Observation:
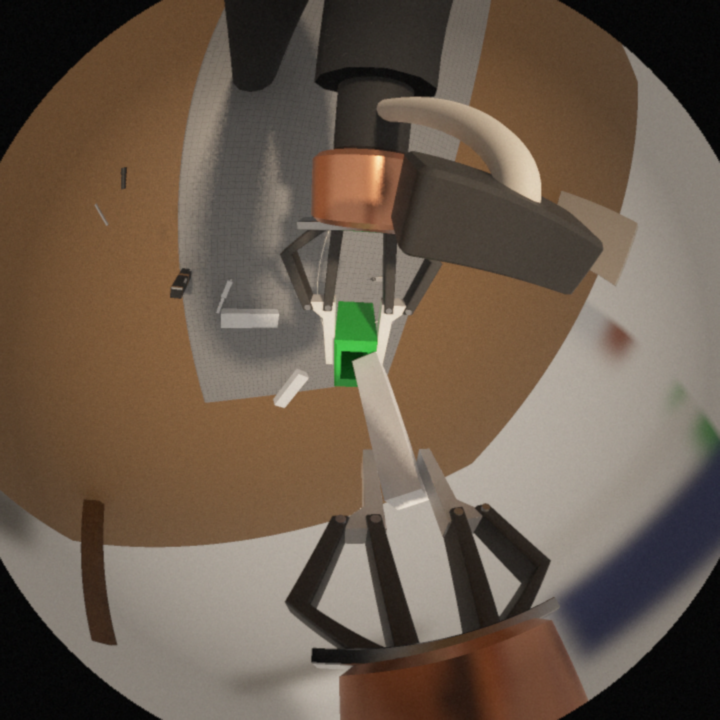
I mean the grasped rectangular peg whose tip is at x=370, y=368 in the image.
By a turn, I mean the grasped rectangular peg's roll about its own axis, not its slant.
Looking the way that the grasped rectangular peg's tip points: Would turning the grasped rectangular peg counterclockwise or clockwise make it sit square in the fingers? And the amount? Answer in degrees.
25 deg clockwise
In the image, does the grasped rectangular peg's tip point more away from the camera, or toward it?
Away
